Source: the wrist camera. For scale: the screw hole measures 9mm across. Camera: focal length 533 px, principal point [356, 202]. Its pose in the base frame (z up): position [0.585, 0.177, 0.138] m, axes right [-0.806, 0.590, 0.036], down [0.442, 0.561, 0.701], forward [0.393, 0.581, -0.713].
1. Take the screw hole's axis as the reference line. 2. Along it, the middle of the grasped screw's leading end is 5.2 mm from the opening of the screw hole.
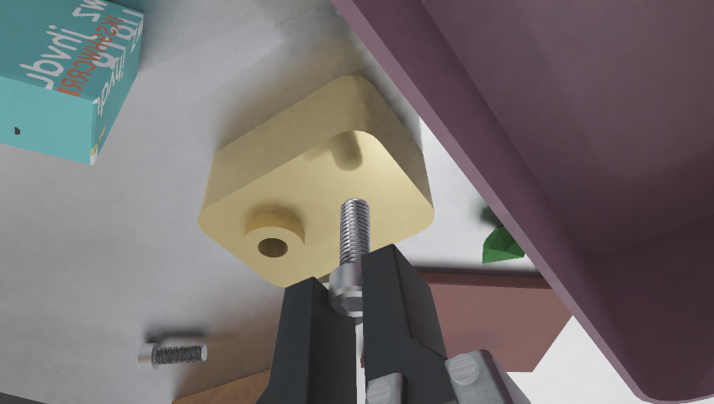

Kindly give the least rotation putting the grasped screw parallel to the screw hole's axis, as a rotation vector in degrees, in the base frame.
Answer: [1, -3, 0]
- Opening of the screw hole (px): [272, 247]
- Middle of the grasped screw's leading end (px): [355, 207]
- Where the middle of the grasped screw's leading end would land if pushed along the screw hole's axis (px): [354, 194]

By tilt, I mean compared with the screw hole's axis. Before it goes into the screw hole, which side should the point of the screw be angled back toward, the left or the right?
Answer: It should be angled back toward the left.

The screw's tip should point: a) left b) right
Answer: a

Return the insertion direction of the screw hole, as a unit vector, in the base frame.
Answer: [0.00, 0.00, -1.00]
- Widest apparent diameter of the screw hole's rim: 30 px
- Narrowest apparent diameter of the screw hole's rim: 19 px

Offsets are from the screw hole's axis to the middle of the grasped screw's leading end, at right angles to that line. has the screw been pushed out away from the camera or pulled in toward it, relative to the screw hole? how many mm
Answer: pulled in toward the camera, 23 mm

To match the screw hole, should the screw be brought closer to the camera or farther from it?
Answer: Farther

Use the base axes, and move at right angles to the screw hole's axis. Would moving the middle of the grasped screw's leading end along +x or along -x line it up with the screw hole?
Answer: +x
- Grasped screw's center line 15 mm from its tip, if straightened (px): [357, 250]
